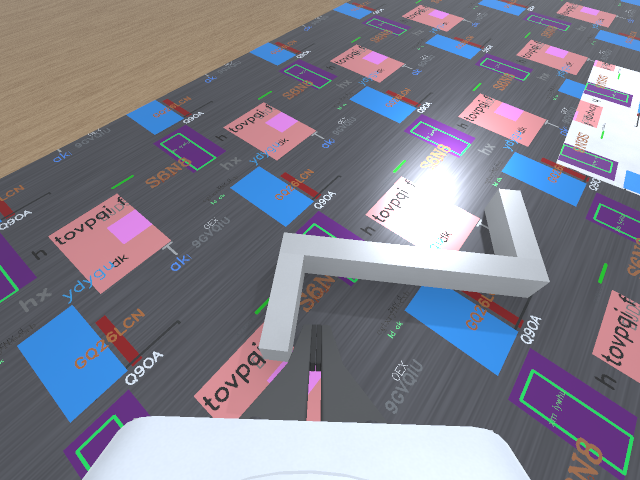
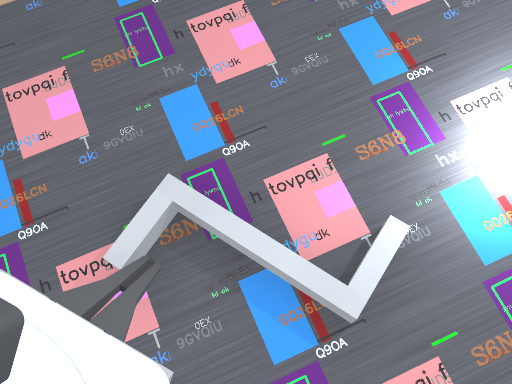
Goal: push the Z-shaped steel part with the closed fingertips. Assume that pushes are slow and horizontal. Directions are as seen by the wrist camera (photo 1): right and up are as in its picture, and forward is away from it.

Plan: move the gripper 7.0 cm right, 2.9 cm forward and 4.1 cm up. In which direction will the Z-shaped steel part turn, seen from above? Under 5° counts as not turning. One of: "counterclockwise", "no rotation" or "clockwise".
no rotation

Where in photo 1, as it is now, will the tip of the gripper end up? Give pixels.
(430, 248)

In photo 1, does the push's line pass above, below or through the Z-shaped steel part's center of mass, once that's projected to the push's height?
Through it
